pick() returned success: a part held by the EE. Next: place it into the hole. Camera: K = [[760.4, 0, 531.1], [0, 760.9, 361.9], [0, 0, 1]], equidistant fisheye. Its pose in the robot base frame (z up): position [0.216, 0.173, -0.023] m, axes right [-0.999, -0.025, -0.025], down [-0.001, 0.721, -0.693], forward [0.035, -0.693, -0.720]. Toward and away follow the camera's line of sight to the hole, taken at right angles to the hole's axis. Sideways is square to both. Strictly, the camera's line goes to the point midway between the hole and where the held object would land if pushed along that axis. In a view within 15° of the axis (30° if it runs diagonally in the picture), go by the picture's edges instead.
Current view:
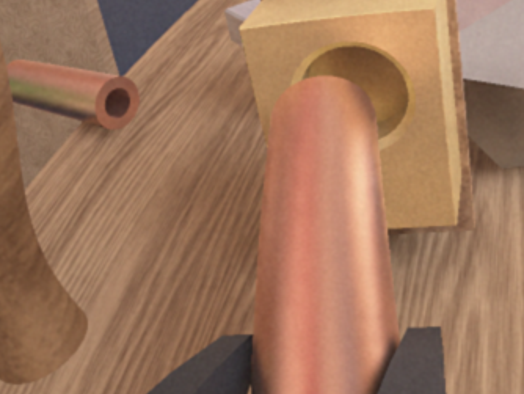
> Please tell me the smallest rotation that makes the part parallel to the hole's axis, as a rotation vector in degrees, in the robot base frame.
[6, 0, -10]
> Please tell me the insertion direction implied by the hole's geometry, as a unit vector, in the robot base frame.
[0.05, -1.00, 0.00]
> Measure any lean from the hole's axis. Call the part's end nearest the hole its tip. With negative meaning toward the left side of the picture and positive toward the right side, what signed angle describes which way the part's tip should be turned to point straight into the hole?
+12°
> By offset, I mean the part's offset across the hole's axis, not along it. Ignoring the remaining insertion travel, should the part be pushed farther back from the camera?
No.
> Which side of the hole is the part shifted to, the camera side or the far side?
The far side, 2.5 mm.
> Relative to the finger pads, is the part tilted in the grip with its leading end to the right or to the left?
left
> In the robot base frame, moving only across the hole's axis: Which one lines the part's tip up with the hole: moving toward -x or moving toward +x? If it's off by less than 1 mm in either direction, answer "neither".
-x
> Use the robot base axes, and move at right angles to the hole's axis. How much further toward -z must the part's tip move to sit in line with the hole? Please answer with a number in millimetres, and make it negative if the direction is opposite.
0.0
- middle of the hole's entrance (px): [352, 100]
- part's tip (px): [323, 122]
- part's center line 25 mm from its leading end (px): [323, 186]
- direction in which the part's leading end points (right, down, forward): [-0.20, -0.77, 0.61]
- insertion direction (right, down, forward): [-0.02, -0.72, 0.69]
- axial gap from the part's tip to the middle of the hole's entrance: 10.6 mm
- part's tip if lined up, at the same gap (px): [344, 120]
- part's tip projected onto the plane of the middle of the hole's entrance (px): [332, 101]
